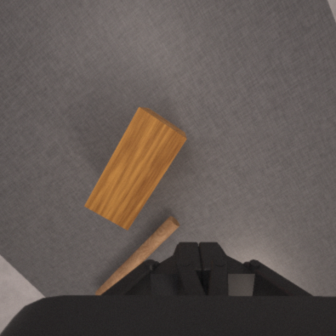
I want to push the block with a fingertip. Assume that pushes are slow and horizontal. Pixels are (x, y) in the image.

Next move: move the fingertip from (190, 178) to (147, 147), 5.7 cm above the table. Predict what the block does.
It slides, and turns counterclockwise by about 45° (seen from above).
